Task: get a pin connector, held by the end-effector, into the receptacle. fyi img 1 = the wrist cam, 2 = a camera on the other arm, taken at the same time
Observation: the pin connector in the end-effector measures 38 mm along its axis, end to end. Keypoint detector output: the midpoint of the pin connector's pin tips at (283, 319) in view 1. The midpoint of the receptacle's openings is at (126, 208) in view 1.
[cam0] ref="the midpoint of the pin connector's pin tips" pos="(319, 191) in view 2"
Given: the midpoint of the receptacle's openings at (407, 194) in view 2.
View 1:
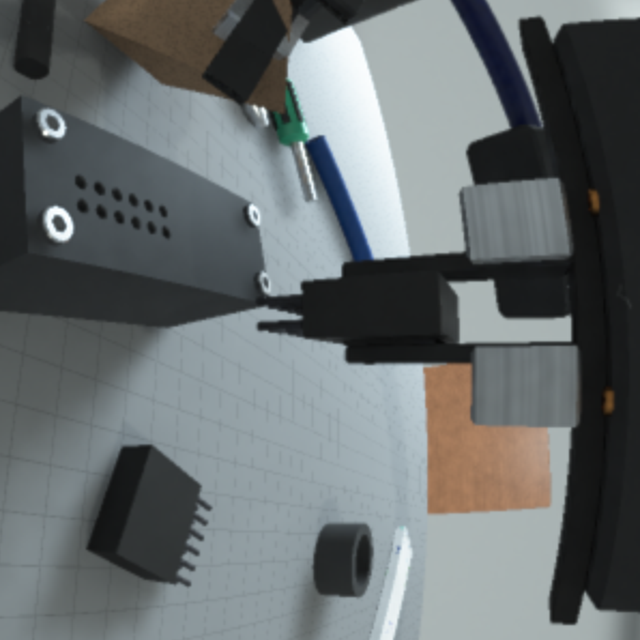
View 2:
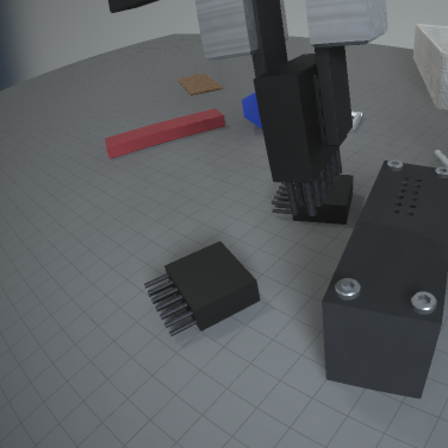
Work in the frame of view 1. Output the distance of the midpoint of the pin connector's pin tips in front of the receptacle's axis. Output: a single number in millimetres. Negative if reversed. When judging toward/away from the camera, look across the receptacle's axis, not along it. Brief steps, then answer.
View 1: leading end at (283, 319), receptacle at (126, 208)
View 2: leading end at (319, 191), receptacle at (407, 194)
Let g be the gap along the axis, d the offset away from view 1's camera, and s the offset downward in view 1
s ≈ 32.3 mm
In view 1 it looks 23.4 mm out along the axis: 0.81 g + 0.58 d - 0.11 s = 23.4
In view 2 it looks -2.0 mm out along the axis: 0.86 g - 0.49 d - 0.11 s = -2.0
Solving: g = 15.8 mm, d = 24.5 mm
Answer: -24.5
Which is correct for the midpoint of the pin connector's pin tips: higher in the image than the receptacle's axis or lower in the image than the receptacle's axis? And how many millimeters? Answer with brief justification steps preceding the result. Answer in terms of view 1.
Leading end at (283, 319), receptacle at (126, 208)
Gap along the axis ≈ 15.7 mm
Pushed straight in, it lands at (225, 331)
Its miss has a component of 145.5 px toward the bottom of the picture
Scale that way ≈ 4.5 px/mm
Offset = 145.5 / 4.5 = 32.3 mm
Answer: Lower, 32.3 mm
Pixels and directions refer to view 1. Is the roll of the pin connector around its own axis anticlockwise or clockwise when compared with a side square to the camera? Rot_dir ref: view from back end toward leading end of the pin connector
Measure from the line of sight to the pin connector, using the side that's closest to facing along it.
Clockwise
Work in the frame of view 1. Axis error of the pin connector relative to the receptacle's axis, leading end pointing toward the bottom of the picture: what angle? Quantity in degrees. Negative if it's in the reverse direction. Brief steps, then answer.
Leading end at (283, 319)
30 mm back along its center line: (412, 313)
If it were straight, that would be at (410, 294)
The difference has a component of 17.1 px toward the bottom of the picture
At about 4.87 px/mm, that's 17.1 / 4.87 = 3.5 mm
Its back end leans asin(3.5 / 30) = 7° that way, so its leading end points toward the top of the picture
Answer: -7
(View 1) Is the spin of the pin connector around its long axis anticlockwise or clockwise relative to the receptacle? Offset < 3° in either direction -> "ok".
ok
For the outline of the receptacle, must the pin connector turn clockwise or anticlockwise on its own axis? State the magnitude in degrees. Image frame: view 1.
0°
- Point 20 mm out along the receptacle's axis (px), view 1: (208, 175)
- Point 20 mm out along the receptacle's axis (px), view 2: (413, 145)
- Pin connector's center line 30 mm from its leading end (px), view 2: (304, 92)
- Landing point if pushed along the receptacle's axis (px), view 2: (320, 234)
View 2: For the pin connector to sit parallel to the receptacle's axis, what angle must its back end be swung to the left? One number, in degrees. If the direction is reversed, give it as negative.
-7
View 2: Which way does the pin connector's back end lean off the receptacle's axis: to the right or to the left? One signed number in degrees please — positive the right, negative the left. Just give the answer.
-7
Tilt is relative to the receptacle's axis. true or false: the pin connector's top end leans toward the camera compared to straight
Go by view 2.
false
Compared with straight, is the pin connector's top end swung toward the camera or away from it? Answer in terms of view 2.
The top end is swung away from the camera.
